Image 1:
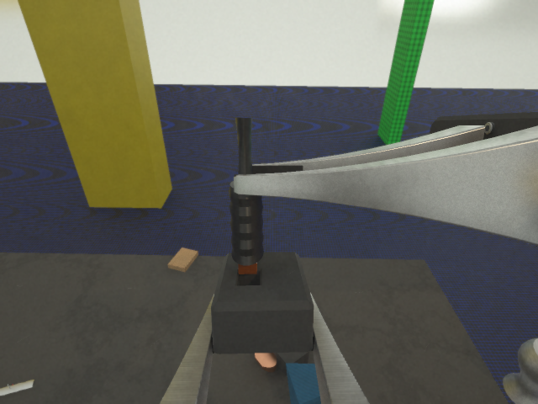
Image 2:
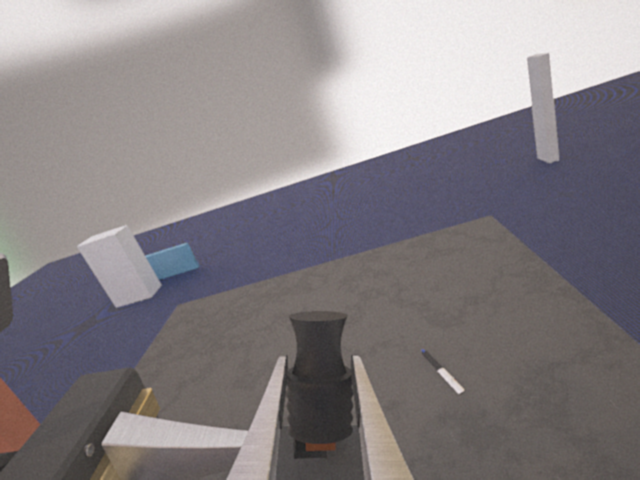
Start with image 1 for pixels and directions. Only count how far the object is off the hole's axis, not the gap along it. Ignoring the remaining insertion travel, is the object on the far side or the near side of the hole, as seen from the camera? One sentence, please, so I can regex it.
It is on the far side.
